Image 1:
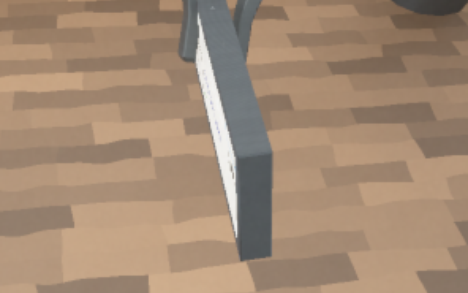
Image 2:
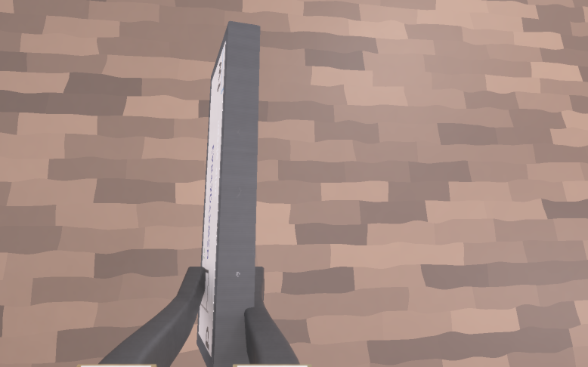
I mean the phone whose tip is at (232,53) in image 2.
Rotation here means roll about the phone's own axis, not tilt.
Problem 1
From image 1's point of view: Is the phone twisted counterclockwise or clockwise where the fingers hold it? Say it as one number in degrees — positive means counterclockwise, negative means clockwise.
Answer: 17
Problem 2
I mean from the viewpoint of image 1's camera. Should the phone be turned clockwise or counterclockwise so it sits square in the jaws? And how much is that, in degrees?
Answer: 17° clockwise
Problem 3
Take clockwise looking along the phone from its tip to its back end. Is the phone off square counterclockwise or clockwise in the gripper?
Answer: counterclockwise
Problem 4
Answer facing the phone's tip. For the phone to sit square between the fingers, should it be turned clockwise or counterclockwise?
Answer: clockwise
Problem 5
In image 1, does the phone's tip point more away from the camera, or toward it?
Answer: toward
